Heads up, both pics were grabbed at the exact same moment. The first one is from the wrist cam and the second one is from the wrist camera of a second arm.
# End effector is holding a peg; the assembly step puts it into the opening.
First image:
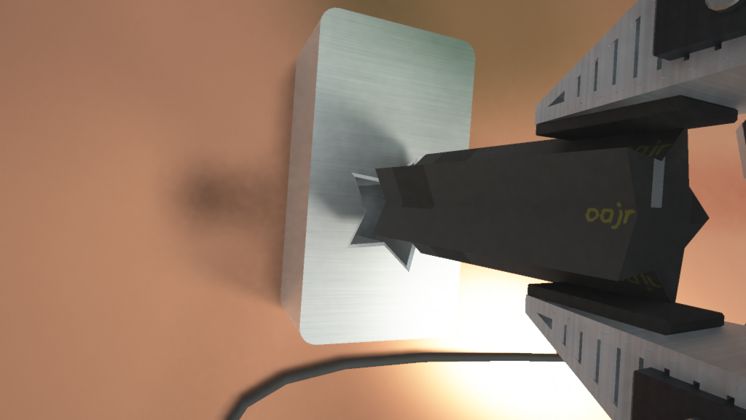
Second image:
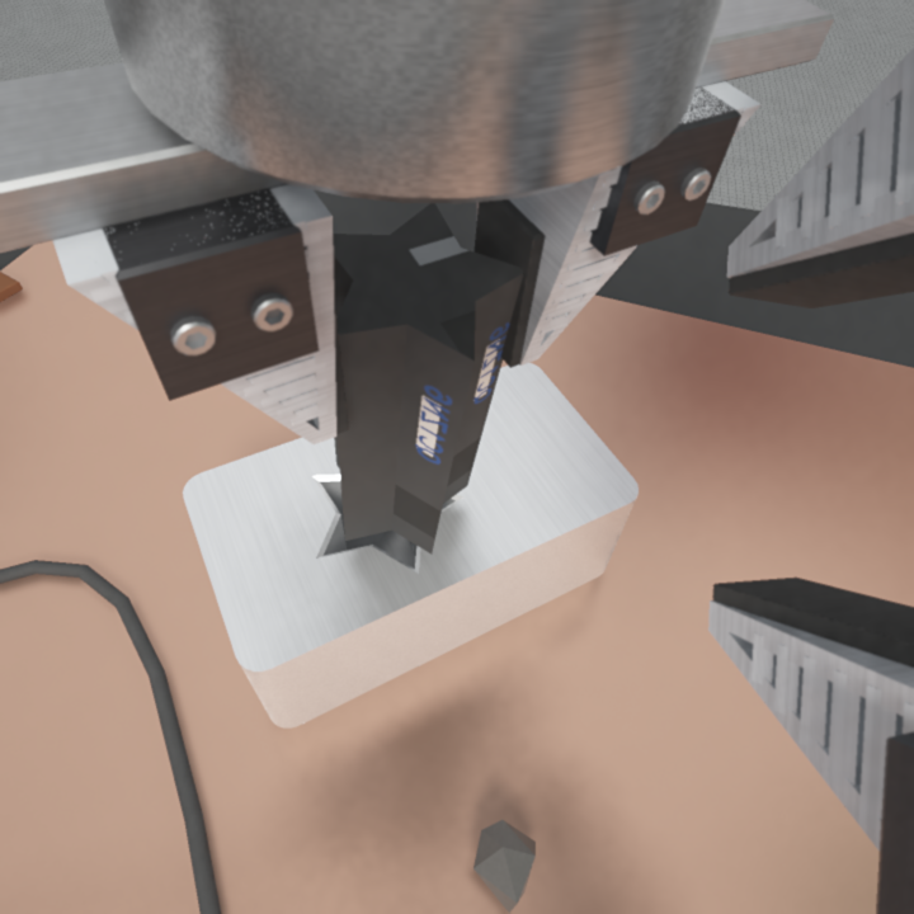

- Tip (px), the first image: (410, 203)
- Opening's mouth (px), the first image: (396, 213)
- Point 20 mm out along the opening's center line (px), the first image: (425, 216)
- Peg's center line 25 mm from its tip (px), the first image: (466, 206)
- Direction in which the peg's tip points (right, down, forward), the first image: [-0.51, -0.05, 0.86]
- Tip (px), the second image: (398, 494)
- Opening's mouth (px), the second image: (382, 507)
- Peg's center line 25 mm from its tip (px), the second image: (403, 440)
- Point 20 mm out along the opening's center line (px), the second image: (378, 456)
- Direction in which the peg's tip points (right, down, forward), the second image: [-0.12, 0.51, 0.85]
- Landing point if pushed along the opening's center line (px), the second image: (399, 507)
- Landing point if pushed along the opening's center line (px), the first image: (402, 203)
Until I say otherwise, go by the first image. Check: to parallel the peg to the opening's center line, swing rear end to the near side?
Yes
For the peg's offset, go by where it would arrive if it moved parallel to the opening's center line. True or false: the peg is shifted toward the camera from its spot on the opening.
False
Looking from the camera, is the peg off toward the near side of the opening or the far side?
Far side
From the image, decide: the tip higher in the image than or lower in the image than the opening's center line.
Higher
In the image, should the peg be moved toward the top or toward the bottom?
Bottom
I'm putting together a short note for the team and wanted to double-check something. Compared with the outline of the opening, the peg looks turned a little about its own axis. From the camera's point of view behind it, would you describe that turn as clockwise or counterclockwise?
Counterclockwise
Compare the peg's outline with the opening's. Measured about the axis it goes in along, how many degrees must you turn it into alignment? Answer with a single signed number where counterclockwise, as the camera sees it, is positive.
-2 degrees
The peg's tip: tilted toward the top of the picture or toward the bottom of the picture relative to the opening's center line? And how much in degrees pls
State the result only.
0°
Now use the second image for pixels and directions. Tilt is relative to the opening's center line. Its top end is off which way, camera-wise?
Toward the camera.
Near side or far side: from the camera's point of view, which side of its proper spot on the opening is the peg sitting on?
Near side
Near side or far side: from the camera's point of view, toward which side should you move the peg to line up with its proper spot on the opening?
Far side
